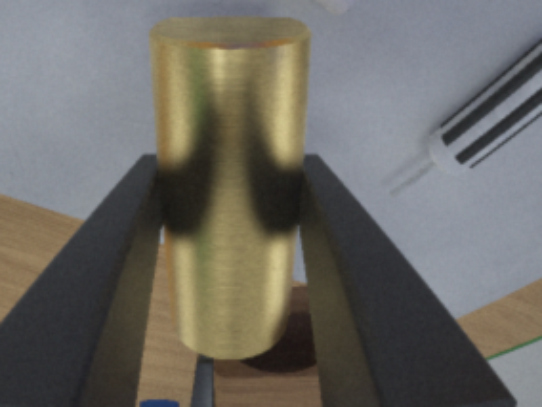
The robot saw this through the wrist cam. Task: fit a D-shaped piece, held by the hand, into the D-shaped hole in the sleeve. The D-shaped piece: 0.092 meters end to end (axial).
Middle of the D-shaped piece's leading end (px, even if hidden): [229, 317]
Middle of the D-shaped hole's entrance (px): [278, 327]
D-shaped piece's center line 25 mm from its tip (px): [230, 257]
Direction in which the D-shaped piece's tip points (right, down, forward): [0.02, 0.87, 0.50]
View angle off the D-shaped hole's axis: 43°
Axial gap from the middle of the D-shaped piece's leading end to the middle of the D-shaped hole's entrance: 10.1 mm
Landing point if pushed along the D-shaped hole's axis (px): [229, 337]
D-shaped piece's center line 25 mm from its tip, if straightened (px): [230, 257]
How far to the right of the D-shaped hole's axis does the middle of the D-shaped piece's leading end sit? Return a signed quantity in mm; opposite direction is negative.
-16.6
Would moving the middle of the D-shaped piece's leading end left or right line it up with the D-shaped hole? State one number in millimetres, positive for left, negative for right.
-16.6
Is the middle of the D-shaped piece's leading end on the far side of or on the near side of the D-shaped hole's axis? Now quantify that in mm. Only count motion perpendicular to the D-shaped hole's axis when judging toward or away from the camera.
5.8 mm to the near side
